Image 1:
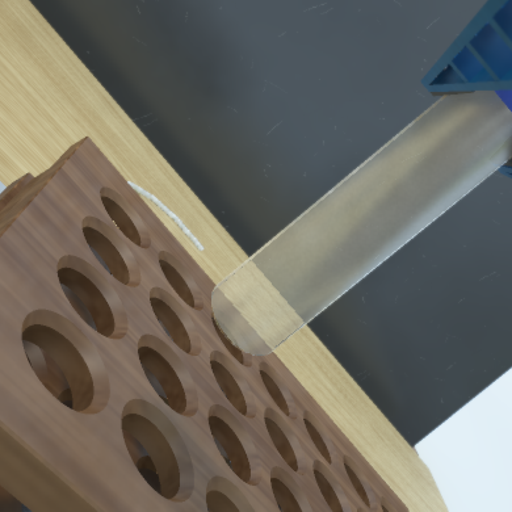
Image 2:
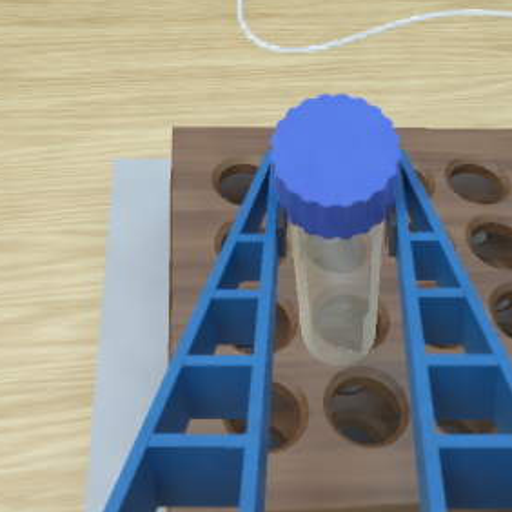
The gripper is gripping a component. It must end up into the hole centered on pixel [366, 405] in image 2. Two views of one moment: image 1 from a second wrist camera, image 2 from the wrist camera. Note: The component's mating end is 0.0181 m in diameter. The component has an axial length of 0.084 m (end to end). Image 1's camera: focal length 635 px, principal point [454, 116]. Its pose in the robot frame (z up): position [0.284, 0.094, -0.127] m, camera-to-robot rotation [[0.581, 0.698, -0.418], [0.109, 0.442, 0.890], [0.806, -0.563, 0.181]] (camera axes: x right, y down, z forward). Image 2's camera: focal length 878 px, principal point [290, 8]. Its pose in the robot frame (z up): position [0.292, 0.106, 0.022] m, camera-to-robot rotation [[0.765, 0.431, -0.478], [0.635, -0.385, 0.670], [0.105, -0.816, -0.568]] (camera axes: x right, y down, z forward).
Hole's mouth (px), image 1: [159, 448]
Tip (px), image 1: [241, 320]
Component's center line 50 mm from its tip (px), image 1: [423, 171]
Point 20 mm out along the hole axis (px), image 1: [245, 385]
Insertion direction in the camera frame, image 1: [-0.81, 0.56, -0.18]
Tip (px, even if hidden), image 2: [338, 329]
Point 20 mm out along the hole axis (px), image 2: [379, 359]
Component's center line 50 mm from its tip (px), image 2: [336, 236]
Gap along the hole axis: 26.5 mm
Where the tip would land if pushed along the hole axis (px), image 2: [324, 391]
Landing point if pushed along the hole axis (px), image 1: [128, 401]
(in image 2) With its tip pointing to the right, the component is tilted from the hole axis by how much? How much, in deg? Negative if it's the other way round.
4
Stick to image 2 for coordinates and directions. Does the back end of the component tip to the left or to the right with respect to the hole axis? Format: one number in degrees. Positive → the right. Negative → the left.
-4
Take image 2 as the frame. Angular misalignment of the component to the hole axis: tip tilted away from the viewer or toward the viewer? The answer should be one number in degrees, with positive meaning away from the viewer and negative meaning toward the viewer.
16
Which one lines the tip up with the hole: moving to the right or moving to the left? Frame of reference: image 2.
Right
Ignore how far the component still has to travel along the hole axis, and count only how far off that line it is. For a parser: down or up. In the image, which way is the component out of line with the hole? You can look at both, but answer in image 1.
up
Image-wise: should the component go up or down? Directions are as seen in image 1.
Down
